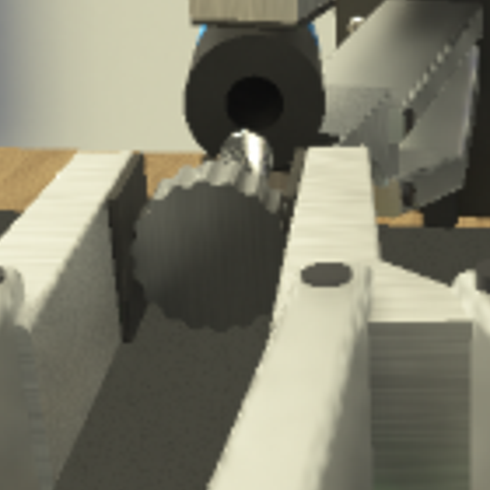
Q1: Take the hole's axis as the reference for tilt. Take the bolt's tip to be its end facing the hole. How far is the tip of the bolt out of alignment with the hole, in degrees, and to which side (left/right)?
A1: 5 degrees, right
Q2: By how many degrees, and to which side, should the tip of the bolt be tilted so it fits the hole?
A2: 5° to the left
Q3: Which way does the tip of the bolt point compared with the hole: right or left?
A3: Right
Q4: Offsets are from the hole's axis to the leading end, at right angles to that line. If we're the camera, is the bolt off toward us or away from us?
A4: away from us
